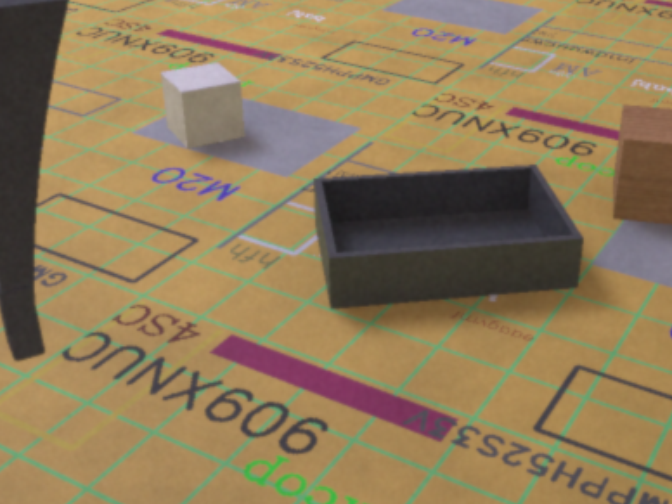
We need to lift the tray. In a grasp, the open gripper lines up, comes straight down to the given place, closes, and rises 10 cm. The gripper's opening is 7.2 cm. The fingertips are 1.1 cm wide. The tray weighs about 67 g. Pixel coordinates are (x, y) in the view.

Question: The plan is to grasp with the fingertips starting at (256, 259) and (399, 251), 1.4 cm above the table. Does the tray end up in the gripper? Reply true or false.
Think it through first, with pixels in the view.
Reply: Way in: clear.
The fingers overlap it by 1.6 cm from their tips.
Width at the pads: 0.3 cm
Once gripped, the pads press on it head-on.
Weight: about 67 g
Center of mass: (441, 239), 6.3 cm horizontally from the middle of where it's gripped
The pads can hold that.
Answer: true
